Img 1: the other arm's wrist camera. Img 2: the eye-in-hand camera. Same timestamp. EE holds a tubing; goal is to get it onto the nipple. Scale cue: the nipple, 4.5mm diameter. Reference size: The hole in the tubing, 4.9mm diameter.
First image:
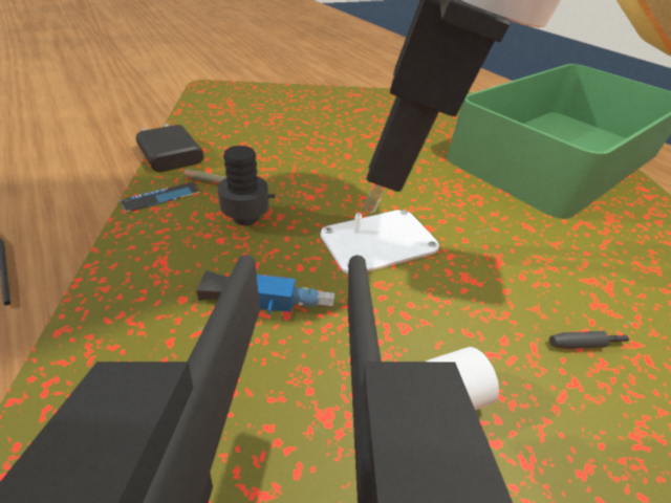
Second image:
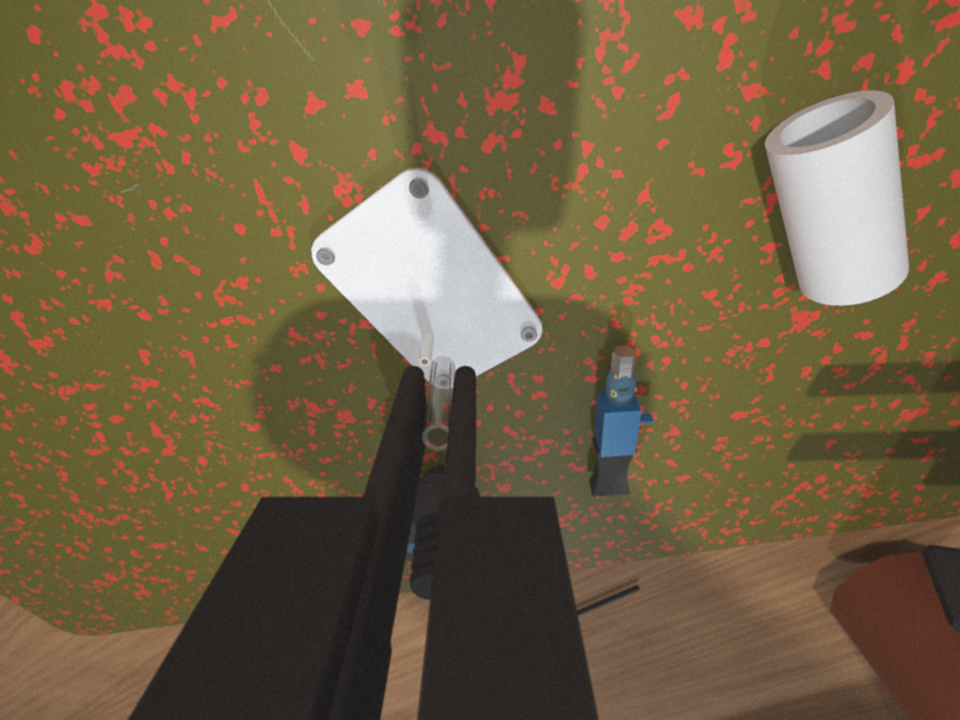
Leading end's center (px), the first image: (369, 208)
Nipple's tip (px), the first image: (358, 215)
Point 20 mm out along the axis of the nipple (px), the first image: (362, 188)
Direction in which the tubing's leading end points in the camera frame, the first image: [-0.26, 0.68, 0.69]
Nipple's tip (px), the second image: (424, 361)
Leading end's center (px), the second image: (443, 366)
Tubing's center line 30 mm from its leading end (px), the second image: (439, 422)
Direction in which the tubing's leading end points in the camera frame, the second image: [-0.04, -0.43, 0.90]
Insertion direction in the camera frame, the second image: [-0.01, -0.60, 0.80]
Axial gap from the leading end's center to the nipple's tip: 11 mm
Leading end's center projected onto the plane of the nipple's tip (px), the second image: (445, 345)
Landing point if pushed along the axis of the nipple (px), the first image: (367, 222)

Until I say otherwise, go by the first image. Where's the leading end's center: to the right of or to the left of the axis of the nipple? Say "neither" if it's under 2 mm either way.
Right

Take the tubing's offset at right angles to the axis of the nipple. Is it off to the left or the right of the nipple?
right

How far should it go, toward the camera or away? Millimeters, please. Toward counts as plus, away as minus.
-7 mm

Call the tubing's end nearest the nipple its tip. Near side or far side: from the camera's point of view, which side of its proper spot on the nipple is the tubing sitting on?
Near side

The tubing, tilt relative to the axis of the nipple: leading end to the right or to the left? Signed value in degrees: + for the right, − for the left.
-12

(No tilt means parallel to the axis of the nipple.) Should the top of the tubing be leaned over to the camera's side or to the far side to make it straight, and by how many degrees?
To the far side, 2 degrees.

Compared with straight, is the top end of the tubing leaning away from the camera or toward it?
Toward
